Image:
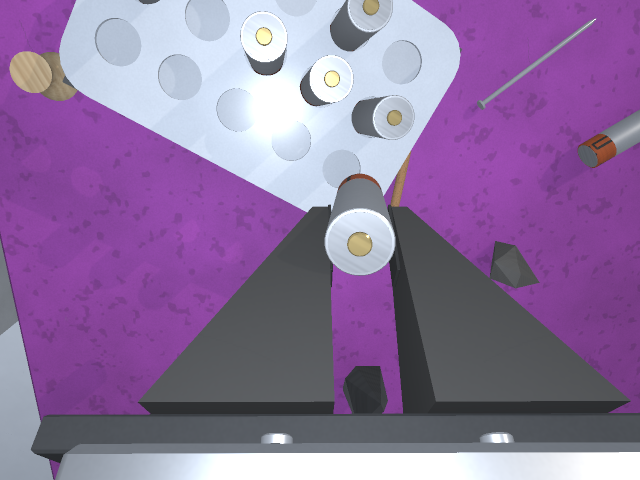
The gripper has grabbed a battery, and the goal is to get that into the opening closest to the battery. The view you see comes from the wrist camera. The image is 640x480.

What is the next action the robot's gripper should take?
Tilt the battery's tail end 11.4° to the right, pivoting on its tip. Move the battery 1.5 mm to the right and 2.8 mm toward the top of the picture. Then guide it straight in.
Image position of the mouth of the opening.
(341, 169)
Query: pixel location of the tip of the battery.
(359, 196)
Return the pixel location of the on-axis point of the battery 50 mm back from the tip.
(359, 243)
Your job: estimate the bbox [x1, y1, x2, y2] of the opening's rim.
[322, 149, 360, 188]
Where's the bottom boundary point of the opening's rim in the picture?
(341, 188)
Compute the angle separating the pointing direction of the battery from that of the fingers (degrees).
35.5°
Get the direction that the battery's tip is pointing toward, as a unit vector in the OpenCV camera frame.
[0.09, -0.29, 0.95]
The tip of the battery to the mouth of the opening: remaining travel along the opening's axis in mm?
Hard to tell from nearly end-on: probably 29 to 48 mm. A look from the side would settle it.
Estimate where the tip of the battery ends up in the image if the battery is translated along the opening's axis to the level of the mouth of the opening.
(338, 176)
